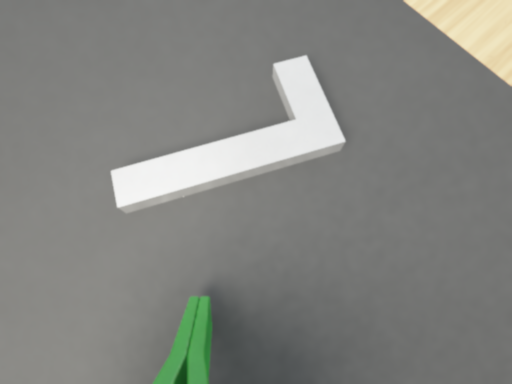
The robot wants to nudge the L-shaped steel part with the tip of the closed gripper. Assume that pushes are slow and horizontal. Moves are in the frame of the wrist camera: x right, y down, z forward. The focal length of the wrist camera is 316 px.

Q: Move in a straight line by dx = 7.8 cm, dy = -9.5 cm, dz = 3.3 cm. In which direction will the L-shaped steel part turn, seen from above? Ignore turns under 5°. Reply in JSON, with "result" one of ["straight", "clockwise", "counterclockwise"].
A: {"result": "counterclockwise"}

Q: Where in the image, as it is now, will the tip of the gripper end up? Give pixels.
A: (354, 115)
